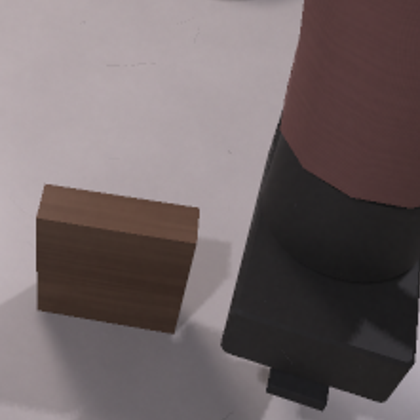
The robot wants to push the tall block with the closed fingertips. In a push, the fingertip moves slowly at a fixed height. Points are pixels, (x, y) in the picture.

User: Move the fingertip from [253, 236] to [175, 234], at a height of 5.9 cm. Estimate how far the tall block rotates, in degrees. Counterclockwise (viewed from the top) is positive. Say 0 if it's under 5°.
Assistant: 0
